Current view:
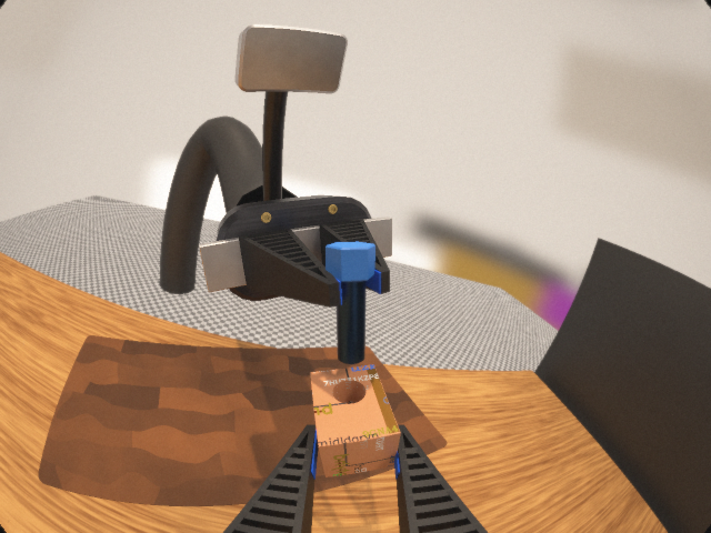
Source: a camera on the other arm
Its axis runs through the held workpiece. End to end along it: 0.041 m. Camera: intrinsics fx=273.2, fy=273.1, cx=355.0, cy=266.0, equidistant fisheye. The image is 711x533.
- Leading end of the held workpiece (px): (351, 358)
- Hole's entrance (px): (349, 391)
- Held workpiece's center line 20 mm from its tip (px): (350, 307)
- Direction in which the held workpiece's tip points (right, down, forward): [0.00, 0.98, 0.21]
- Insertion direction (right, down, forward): [0.01, 0.93, 0.37]
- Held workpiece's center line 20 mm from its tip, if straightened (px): (349, 312)
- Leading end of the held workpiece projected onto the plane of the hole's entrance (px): (351, 376)
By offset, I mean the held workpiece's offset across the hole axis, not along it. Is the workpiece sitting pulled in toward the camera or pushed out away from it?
Pushed out away from the camera, 8 mm.
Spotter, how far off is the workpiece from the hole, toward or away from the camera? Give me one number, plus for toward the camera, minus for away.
-8 mm
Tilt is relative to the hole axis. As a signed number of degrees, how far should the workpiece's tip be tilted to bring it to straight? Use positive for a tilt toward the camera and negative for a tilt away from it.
-9°
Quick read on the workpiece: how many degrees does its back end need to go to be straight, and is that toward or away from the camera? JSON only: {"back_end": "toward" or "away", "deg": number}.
{"back_end": "toward", "deg": 9}
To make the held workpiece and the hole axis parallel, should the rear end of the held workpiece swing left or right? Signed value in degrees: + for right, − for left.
-1
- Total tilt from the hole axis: 9°
